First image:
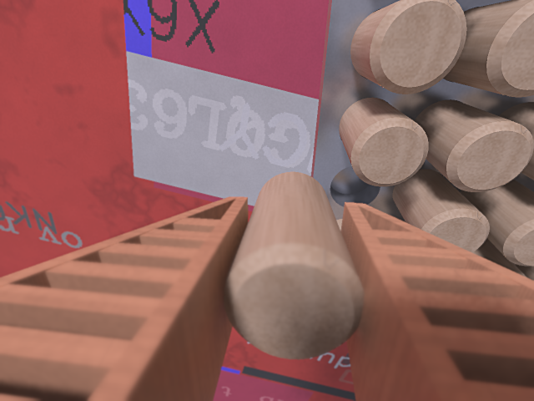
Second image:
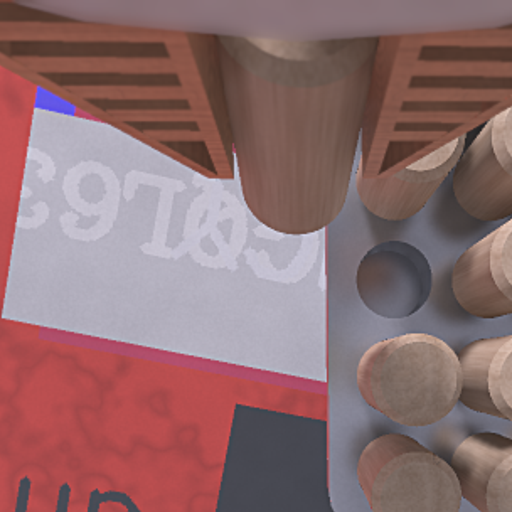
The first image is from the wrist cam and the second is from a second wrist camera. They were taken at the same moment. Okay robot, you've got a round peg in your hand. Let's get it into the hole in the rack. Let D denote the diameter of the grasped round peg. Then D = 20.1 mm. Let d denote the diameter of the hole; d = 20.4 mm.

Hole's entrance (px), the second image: (394,279)
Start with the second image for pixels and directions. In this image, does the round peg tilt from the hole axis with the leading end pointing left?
Yes
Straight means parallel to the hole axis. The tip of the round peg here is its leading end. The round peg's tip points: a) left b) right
a
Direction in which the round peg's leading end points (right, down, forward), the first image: [0.09, -0.34, 0.94]
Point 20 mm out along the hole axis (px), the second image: (409,266)
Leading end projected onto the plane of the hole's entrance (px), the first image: (295,158)
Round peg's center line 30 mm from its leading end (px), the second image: (296,77)
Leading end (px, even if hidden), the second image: (294,189)
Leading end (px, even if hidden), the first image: (292,204)
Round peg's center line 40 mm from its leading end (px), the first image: (292,298)
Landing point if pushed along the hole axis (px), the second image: (297,233)
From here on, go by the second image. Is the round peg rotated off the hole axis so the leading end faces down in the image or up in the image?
Down
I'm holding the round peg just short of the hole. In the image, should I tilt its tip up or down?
Up
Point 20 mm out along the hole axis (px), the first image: (364,214)
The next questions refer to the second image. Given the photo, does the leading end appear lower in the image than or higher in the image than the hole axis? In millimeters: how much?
Higher, 11.7 mm
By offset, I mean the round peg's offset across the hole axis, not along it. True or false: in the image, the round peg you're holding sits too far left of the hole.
True
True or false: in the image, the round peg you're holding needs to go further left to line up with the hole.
False
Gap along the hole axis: 35.8 mm
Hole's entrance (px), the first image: (354,187)
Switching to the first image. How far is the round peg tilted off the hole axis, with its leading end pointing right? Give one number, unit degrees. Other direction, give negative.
-4
